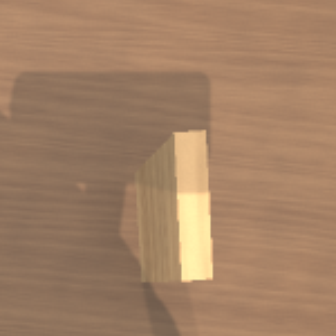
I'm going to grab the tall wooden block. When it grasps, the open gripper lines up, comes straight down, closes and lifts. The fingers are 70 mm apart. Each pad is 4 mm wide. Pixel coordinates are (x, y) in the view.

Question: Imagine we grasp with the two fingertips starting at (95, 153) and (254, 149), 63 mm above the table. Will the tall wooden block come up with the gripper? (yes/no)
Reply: yes
